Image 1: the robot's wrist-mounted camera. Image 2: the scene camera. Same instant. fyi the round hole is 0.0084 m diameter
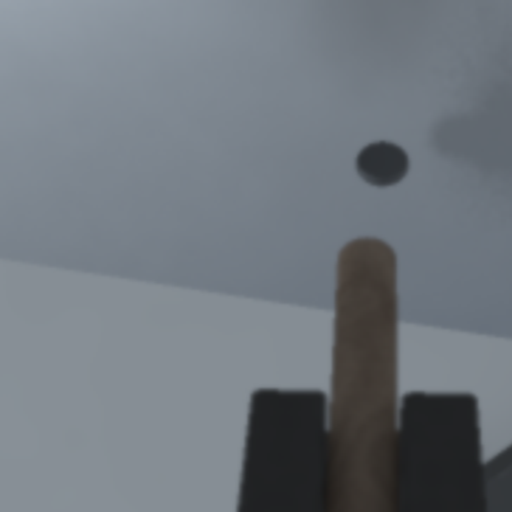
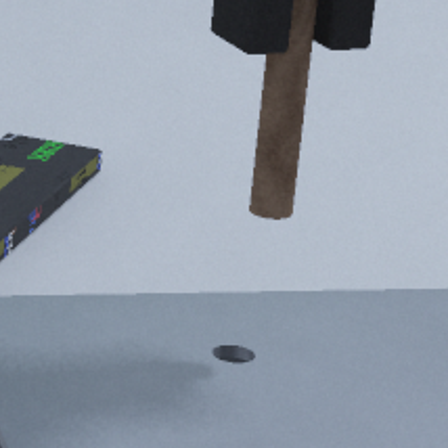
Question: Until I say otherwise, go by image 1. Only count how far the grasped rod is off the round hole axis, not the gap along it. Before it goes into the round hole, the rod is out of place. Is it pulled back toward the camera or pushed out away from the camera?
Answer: Pulled back
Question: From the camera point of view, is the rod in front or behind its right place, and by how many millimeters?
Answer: In front, 4.5 mm
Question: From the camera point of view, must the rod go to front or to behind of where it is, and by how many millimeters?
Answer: To behind, 4.5 mm
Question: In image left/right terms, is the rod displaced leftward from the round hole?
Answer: Yes
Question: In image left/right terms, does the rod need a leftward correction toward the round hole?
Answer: No
